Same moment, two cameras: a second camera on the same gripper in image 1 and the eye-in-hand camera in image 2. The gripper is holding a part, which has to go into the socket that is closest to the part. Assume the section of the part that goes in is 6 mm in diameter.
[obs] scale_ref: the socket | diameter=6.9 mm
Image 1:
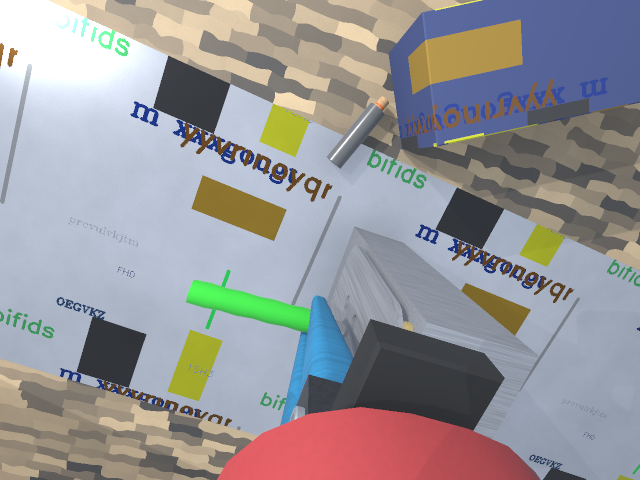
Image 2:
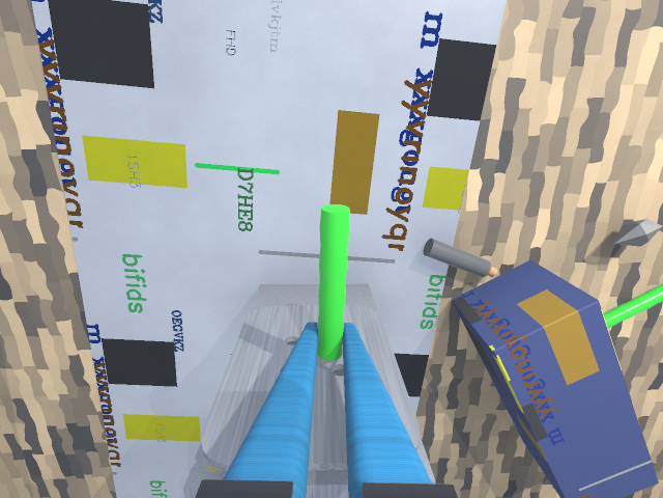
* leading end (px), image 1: (343, 329)
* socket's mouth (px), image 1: (353, 322)
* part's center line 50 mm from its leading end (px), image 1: (225, 299)
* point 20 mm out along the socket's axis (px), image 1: (308, 309)
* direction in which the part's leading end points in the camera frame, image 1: [0.93, 0.29, 0.22]
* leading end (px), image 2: (329, 364)
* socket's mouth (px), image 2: (339, 369)
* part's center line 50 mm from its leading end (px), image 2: (333, 247)
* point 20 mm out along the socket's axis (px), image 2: (341, 325)
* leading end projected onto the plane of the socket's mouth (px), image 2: (329, 370)
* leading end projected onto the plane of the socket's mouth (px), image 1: (349, 331)
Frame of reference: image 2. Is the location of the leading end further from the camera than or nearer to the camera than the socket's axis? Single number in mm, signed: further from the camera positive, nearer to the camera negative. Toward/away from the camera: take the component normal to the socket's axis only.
-1
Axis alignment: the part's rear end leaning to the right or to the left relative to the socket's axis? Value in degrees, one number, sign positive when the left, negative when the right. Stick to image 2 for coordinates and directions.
-1.1
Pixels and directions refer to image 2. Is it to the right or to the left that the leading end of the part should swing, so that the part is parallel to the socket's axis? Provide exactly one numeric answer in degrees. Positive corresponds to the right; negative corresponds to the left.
1.1
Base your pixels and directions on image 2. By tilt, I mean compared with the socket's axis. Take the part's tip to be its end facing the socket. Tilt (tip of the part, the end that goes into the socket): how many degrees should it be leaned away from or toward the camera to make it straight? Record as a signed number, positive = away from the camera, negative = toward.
-5.2°
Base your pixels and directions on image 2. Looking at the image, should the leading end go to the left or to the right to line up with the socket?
right
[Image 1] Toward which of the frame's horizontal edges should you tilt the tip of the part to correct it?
Toward the bottom edge
